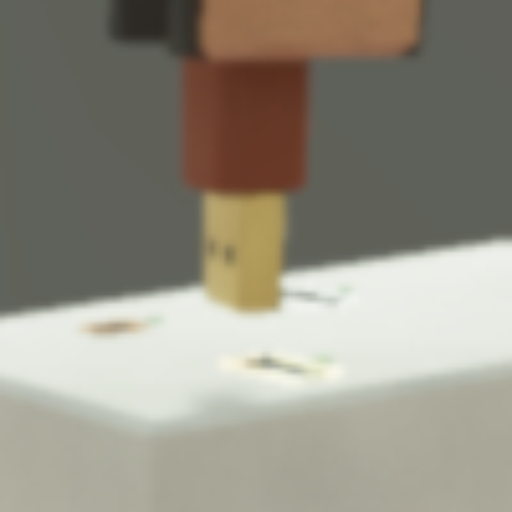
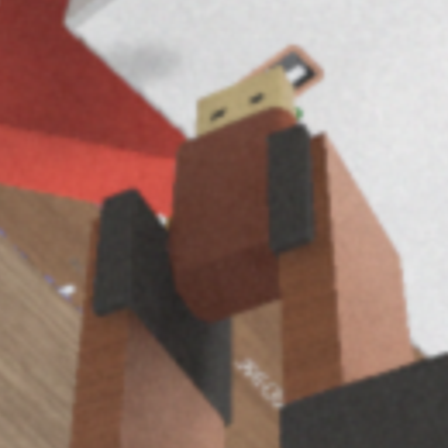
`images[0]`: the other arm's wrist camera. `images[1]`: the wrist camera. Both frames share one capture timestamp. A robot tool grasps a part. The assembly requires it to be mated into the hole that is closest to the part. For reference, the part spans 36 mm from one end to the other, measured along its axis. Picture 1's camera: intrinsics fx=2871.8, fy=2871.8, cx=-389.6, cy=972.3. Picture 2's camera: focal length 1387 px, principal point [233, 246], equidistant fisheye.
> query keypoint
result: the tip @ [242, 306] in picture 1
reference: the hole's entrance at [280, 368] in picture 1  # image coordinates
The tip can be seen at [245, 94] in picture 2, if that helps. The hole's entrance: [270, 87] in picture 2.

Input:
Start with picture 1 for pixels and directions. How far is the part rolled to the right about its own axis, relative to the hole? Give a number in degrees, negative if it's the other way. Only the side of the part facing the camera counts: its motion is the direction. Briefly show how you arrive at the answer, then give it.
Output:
Across its tip, its midline runs from [221, 308] to [263, 304]
Matched to the hole, that would run from [223, 308] to [260, 303]
So it's rolled about 15° to the left
Answer: -15
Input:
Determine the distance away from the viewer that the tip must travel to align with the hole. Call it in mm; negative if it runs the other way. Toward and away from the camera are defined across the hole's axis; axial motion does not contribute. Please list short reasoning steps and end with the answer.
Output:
Picture 1: tip at [242, 306], hole at [280, 368]
Picture 2: tip at [245, 94], hole at [270, 87]
Let g be the gap along the axis, d the offset away from picture 1's camera, and s the offset to the right in picture 1
s ≈ -3.9 mm
In picture 1 it looks 6.4 mm out along the axis: 0.98 g + 0.19 d = 6.4
In picture 2 it looks -3.1 mm across the axis (right is positive): 0.99 d + 0.14 s = -3.1
Solving: g = 7.0 mm, d = -2.6 mm
Answer: 2.6
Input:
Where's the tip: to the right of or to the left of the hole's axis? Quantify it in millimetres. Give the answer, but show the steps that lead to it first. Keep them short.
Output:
Tip at [242, 306], hole at [280, 368]
Gap along the axis ≈ 7.1 mm
Pushed straight in, it lands at [242, 374]
Its miss has a component of 38.5 px to the left
Scale that way ≈ 9.81 px/mm
Offset = 38.5 / 9.81 = 3.9 mm
Answer: left, 3.9 mm
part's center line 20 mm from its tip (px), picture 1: [243, 105]
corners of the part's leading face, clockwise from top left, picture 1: [203, 300], [244, 296], [283, 312], [239, 316]
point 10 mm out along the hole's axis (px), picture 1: [281, 271]
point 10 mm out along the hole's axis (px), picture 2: [269, 131]
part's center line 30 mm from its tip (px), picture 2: [241, 246]
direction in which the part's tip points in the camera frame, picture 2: [0.02, -0.65, 0.76]
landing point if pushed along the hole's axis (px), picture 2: [247, 64]
